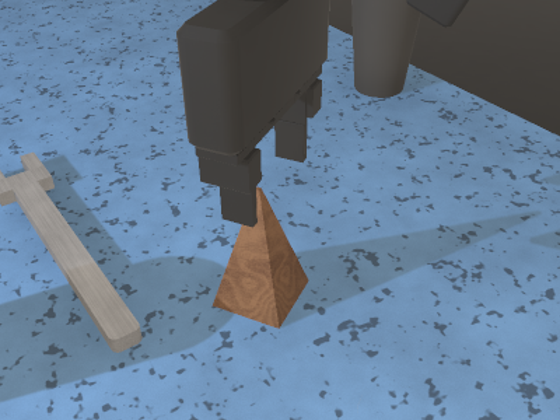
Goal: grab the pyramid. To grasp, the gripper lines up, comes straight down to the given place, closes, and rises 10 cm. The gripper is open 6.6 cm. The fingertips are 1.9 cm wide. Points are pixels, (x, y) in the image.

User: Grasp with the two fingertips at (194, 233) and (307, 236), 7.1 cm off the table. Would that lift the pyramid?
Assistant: No
